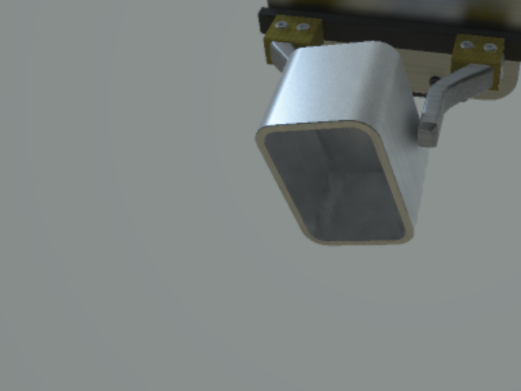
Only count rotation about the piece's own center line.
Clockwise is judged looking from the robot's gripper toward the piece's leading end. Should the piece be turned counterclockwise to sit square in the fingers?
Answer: yes
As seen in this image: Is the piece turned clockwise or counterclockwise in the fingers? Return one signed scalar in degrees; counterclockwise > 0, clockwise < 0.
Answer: +13
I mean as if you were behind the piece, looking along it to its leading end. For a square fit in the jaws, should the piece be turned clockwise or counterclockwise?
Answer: counterclockwise
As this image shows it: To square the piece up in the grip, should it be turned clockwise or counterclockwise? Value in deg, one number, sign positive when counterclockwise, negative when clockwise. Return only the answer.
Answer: -13
